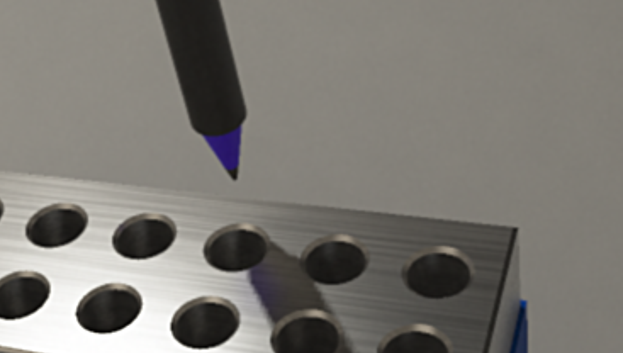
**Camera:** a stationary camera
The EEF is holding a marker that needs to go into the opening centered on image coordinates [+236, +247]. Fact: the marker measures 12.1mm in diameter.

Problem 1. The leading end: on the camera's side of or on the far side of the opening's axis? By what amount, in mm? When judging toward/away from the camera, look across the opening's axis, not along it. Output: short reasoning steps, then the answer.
Leading end at [234, 178], opening at [236, 247]
Gap along the axis ≈ 9.7 mm
Pushed straight in, it lands at [241, 210]
Its miss has a component of 35.0 px away from the camera
Scale that way ≈ 3.17 px/mm
Offset = 35.0 / 3.17 = 11.0 mm
So: Far side, 11.0 mm

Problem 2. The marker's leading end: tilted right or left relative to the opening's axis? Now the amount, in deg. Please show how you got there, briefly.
Leading end at [234, 178]
30 mm back along its center line: [207, 74]
If it were straight, that would be at [212, 70]
The difference has a component of 5.6 px left
At about 4.94 px/mm, that's 5.6 / 4.94 = 1.1 mm
Its rear end leans asin(1.1 / 30) = 2° that way, so its leading end points right
So: Right, 2 degrees

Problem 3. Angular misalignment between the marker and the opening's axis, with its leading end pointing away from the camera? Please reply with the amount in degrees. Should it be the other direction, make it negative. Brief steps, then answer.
Leading end at [234, 178]
30 mm back along its center line: [207, 74]
If it were straight, that would be at [212, 70]
The difference has a component of 2.8 px towards the camera
At about 2.99 px/mm, that's 2.8 / 2.99 = 0.9 mm
Its rear end leans asin(0.9 / 30) = 2° that way, so its leading end points away from the camera
So: 2
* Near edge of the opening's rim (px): [241, 268]
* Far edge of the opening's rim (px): [232, 227]
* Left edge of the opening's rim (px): [207, 253]
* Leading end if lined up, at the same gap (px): [229, 215]
